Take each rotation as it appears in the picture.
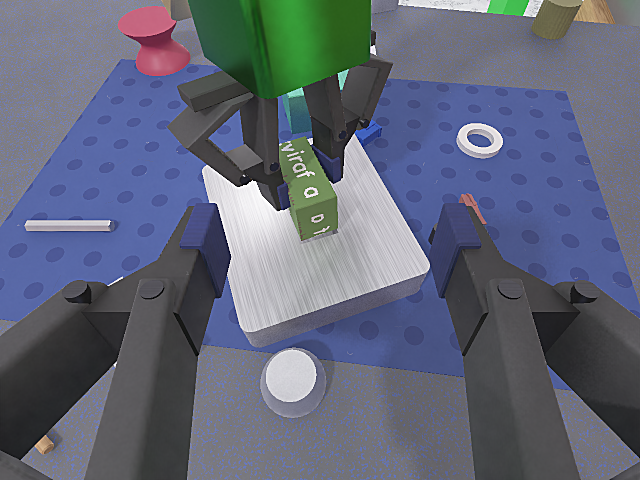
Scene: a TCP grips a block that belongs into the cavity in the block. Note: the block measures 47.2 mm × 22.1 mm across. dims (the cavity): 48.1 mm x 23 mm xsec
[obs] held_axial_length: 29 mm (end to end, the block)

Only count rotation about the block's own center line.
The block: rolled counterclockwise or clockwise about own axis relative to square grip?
Clockwise
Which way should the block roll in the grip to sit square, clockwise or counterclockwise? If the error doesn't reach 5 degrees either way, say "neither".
Counterclockwise
